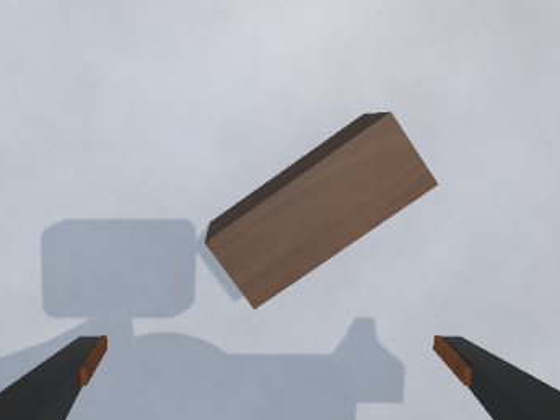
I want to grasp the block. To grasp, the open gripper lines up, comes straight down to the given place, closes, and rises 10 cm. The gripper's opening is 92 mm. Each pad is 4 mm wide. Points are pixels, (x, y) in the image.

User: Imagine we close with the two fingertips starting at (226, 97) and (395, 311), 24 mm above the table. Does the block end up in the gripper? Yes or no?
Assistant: Yes
